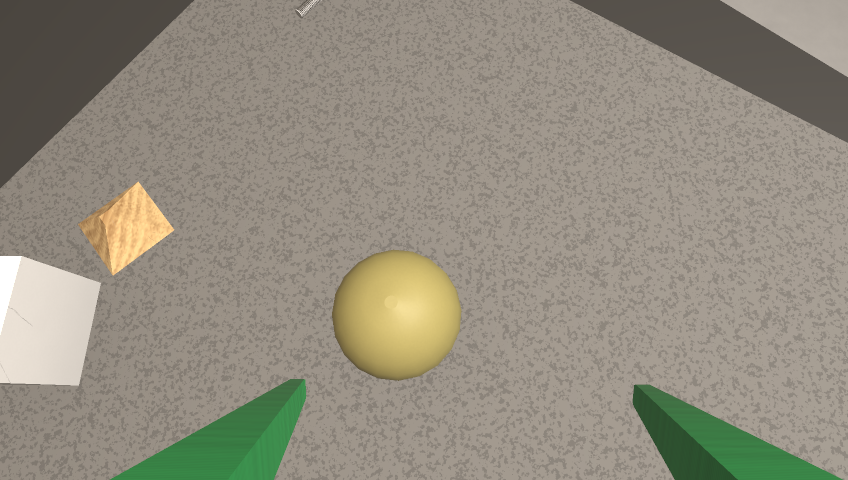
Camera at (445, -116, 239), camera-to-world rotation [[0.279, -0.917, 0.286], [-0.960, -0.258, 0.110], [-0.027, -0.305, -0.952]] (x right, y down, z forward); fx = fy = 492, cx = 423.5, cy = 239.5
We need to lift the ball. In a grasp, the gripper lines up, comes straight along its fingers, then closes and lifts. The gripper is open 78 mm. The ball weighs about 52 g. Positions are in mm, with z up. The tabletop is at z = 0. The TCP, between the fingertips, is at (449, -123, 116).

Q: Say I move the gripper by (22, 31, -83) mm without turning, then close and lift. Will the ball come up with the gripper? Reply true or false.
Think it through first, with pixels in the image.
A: Open fingertips: (305, 317) and (491, 320)
Their height above the table: 33 mm
Way in: clear.
The fingers overlap it by 21 mm from their tips.
Width at the pads: 52 mm
Once gripped, the pads press on it about 15° from head-on.
Weight: about 52 g
Center of mass: (396, 314)
The pads can hold that.
Answer: true
